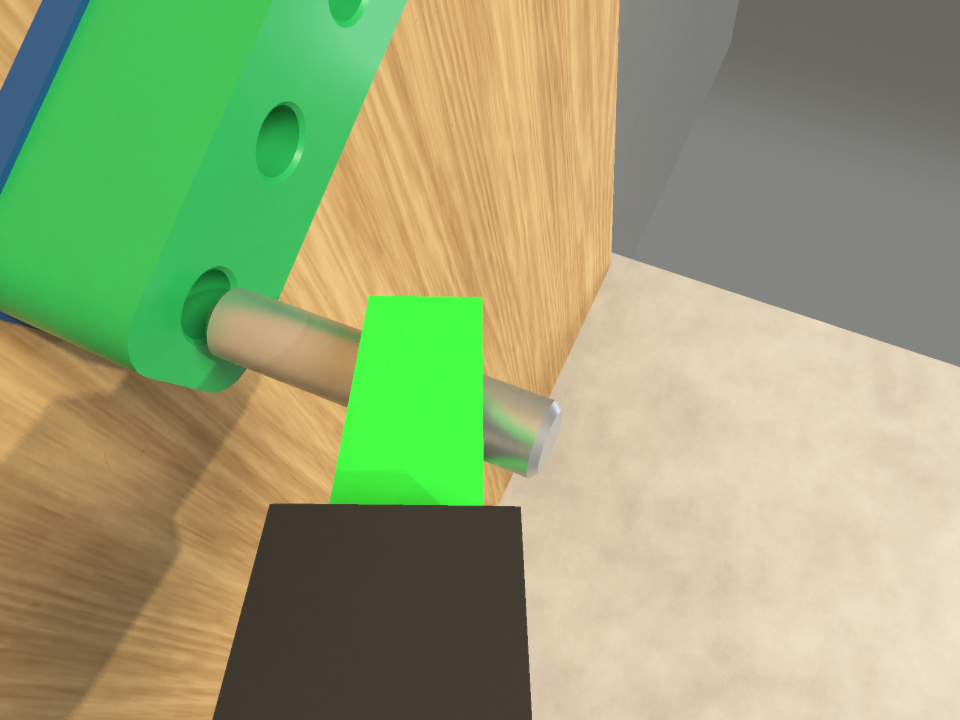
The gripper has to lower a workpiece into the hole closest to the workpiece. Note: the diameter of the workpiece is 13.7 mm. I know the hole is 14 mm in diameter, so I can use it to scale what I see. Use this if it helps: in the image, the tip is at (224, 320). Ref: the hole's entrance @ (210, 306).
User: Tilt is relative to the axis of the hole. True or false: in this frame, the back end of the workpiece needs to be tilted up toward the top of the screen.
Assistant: False

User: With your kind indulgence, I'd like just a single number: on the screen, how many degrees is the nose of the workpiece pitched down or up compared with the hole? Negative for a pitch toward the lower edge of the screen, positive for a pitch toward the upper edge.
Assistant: -2°

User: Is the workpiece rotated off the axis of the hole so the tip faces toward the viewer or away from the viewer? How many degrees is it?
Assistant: Toward, 1°

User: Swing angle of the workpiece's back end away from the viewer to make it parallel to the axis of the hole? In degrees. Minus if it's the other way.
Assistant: -1

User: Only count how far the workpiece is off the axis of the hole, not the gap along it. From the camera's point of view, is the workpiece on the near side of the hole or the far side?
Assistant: The near side.
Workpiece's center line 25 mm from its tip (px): (341, 363)
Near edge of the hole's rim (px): (189, 297)
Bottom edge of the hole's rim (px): (195, 340)
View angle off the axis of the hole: 56°
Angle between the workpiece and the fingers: 66°
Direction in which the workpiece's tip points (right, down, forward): [-0.91, -0.32, 0.27]
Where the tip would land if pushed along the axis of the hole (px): (204, 311)
